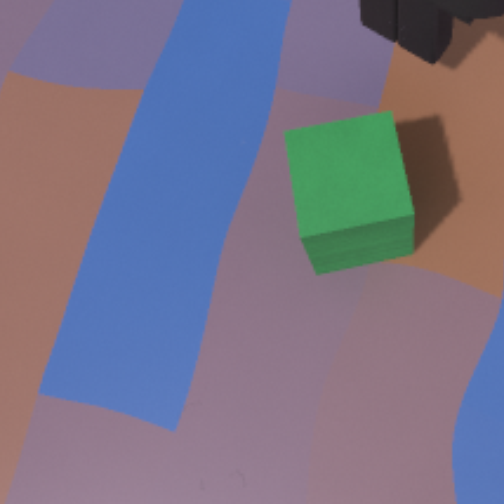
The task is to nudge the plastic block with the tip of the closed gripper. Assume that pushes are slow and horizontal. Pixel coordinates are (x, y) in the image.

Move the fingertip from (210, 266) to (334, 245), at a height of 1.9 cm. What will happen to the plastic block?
It slides, and turns counterclockwise by about 35° (seen from above).
